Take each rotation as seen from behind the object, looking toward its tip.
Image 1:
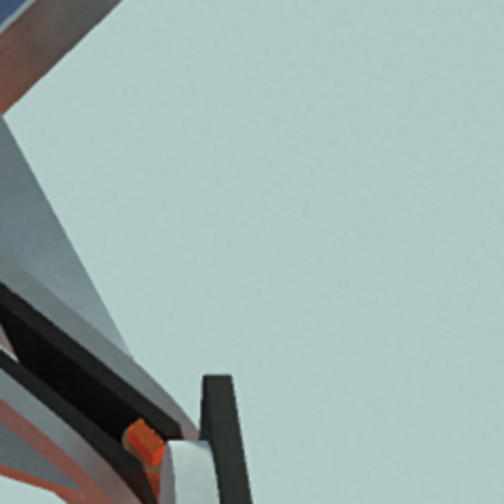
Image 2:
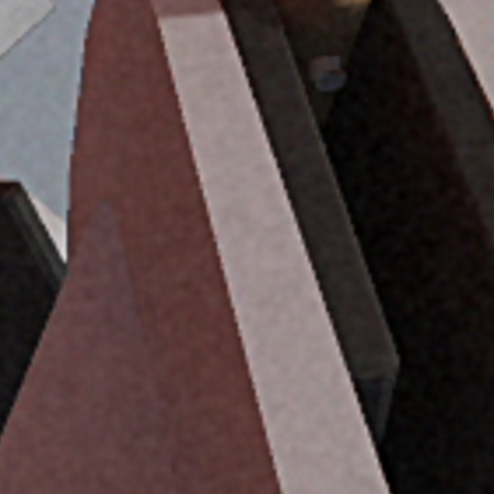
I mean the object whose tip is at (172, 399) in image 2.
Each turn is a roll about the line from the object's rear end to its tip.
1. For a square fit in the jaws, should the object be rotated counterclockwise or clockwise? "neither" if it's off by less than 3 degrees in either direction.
Clockwise
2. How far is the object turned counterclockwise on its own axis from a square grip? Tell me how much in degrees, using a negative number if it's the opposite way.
+5.6
